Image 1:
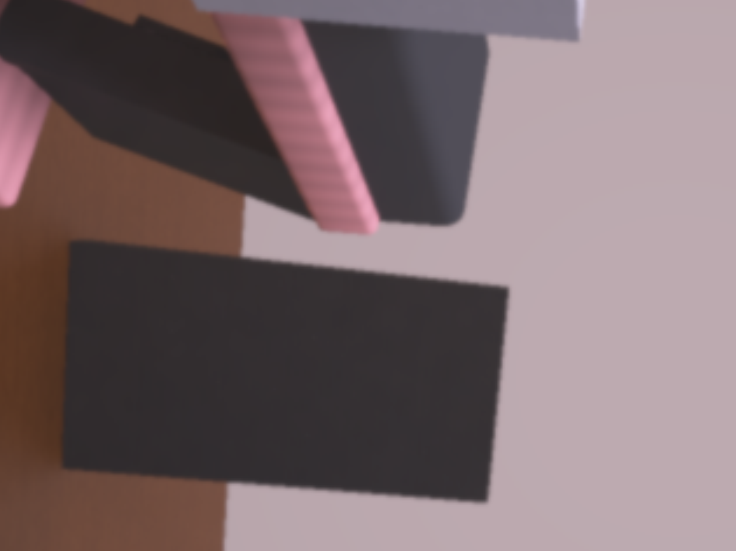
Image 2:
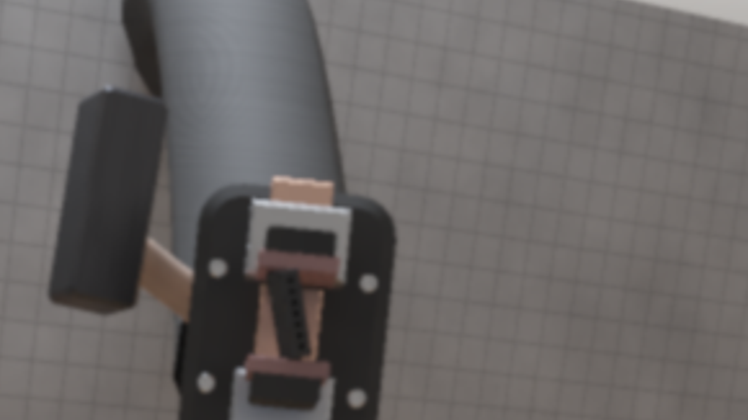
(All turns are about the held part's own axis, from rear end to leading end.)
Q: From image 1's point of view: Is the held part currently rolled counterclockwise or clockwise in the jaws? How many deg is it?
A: 16 deg clockwise
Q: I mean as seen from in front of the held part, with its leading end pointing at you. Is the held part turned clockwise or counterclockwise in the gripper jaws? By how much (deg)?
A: 16 deg counterclockwise
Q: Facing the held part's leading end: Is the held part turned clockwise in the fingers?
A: no
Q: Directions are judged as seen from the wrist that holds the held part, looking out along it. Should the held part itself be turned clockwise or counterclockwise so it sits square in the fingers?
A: counterclockwise
